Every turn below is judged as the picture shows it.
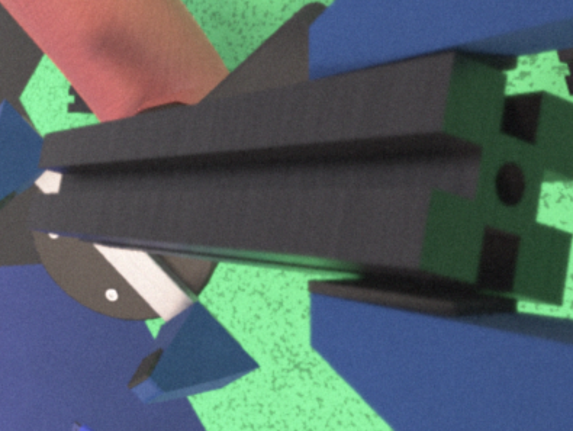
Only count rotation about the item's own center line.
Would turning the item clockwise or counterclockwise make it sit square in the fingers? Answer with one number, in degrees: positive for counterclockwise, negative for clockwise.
+13

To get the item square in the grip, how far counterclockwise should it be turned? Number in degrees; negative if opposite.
+13
